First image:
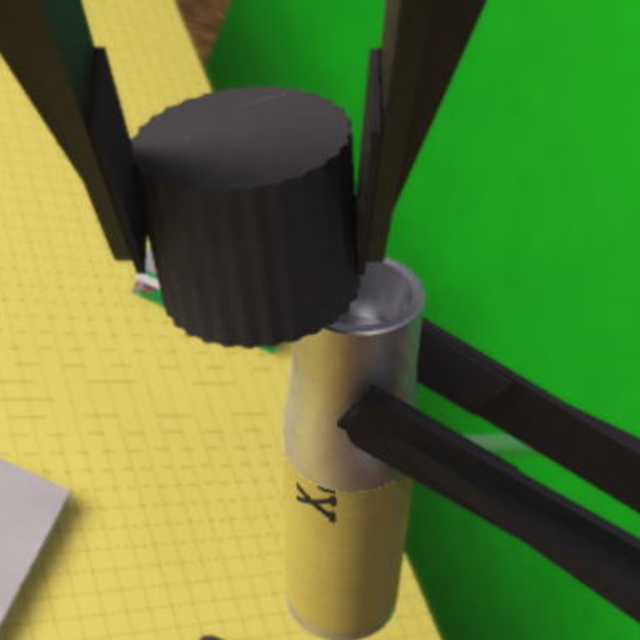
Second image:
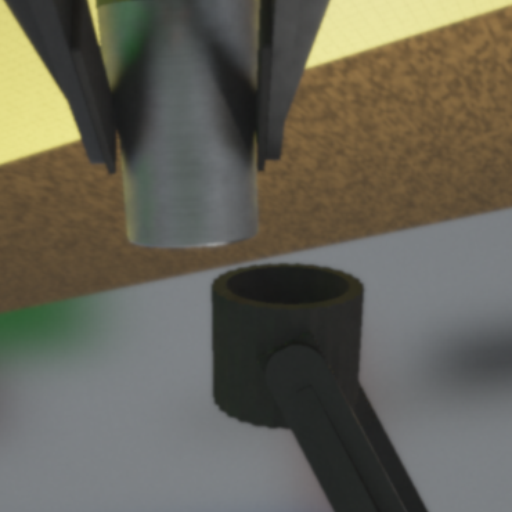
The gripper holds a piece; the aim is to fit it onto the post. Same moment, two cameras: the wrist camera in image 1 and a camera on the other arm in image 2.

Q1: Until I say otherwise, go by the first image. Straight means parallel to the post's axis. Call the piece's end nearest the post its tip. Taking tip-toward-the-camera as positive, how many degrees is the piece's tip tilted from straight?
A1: 2.8 degrees

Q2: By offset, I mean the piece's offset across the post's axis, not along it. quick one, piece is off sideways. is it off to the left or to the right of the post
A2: to the left

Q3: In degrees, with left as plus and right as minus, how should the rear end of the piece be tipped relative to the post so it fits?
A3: -5.1°

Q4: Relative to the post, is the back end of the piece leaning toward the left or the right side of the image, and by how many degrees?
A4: Toward the left side, 5.1 degrees

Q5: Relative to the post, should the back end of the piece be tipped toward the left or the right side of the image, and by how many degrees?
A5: Toward the right side, 5.1 degrees

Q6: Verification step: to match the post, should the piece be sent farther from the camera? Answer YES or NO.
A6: YES
